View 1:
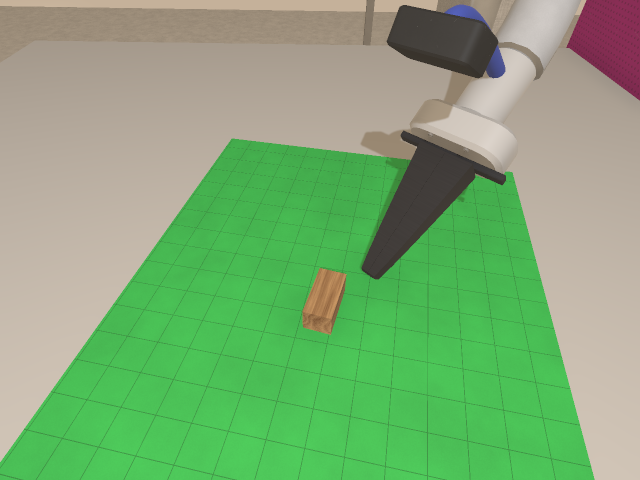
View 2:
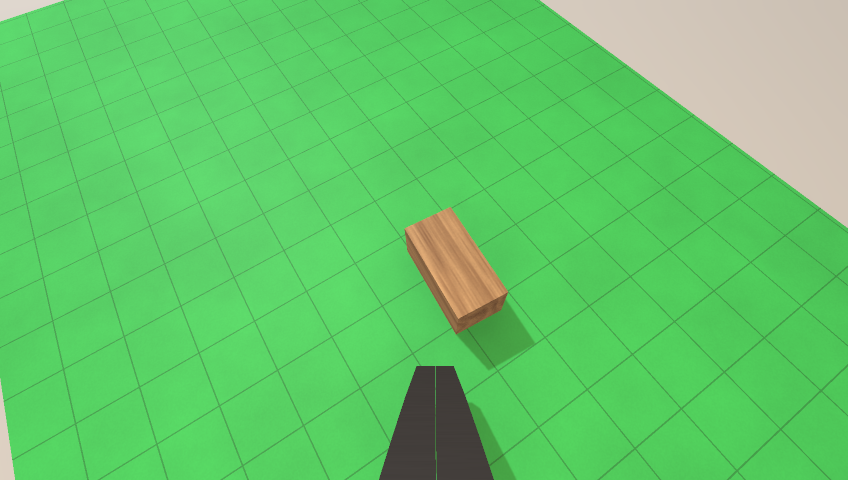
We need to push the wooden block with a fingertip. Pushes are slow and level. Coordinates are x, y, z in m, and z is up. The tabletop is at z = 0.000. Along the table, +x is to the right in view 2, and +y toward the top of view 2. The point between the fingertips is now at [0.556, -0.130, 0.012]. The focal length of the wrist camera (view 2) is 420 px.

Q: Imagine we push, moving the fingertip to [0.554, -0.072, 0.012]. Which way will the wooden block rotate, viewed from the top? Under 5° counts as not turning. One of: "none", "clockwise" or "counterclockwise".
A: clockwise

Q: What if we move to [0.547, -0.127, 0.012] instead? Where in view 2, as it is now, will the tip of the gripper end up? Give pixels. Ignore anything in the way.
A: [410, 368]

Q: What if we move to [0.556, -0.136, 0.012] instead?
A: [435, 392]

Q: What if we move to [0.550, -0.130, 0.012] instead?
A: [417, 377]

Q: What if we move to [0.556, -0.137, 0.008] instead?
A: [435, 396]
